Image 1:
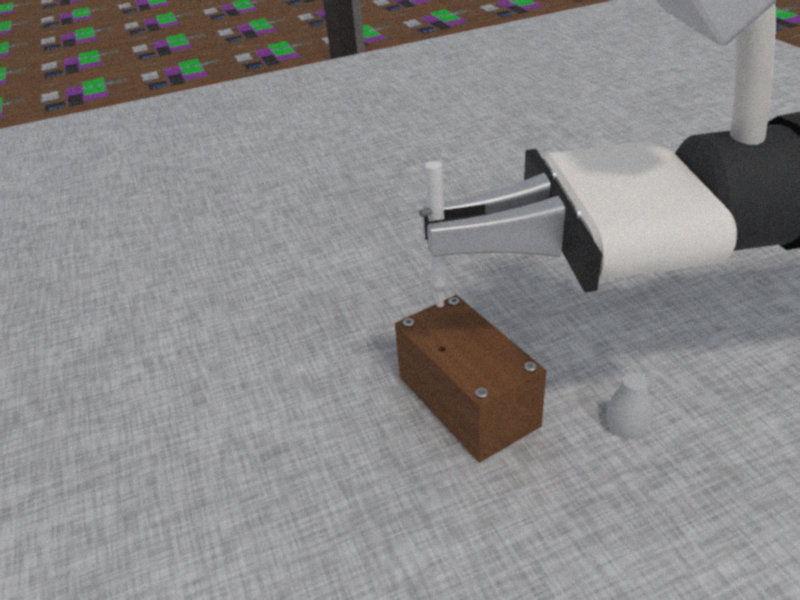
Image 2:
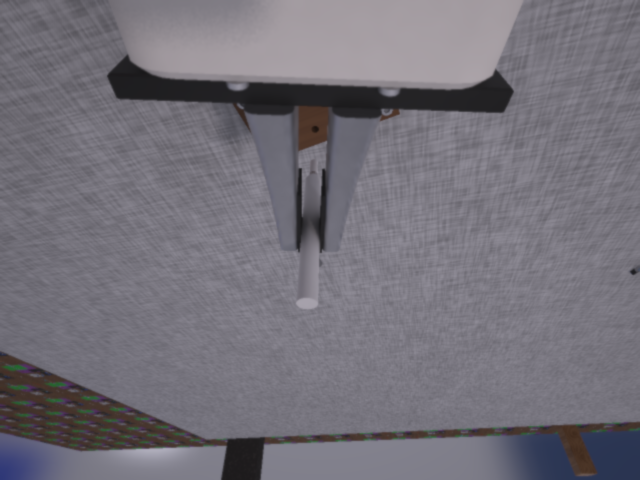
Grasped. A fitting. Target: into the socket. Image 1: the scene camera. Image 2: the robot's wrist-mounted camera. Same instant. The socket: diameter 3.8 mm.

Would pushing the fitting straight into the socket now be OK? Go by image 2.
Yes. It's lined up and straight, so guide it straight in.
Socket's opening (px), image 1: x=441, y=349
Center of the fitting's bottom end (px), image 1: x=440, y=305
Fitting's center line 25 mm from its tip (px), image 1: x=438, y=262
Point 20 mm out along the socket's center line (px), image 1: x=440, y=318
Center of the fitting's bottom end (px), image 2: x=314, y=162
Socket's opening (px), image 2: x=315, y=129
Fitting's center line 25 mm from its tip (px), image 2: x=312, y=198
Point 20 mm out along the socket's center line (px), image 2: x=314, y=151
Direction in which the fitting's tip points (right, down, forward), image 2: [0.02, -0.76, 0.65]
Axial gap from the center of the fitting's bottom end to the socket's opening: 29 mm
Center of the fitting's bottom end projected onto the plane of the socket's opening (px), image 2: x=315, y=129
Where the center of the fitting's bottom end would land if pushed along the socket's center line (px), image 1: x=442, y=348
